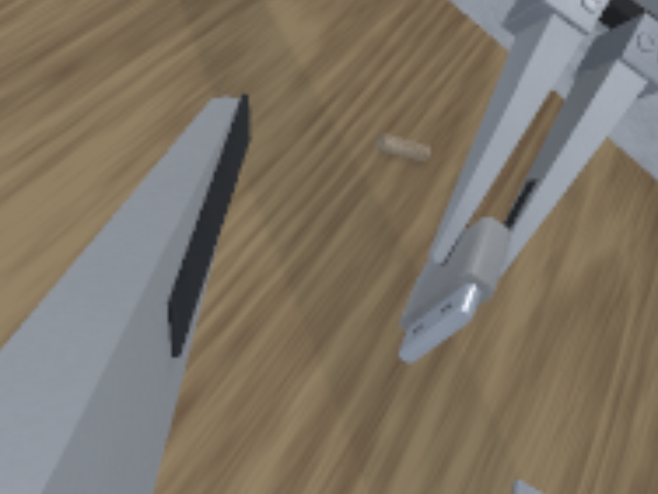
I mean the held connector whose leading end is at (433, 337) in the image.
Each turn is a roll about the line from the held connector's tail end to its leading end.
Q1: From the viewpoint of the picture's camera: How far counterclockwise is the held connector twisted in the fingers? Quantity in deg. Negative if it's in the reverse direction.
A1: -2

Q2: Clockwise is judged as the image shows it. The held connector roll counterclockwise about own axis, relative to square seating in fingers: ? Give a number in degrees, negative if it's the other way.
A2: -2
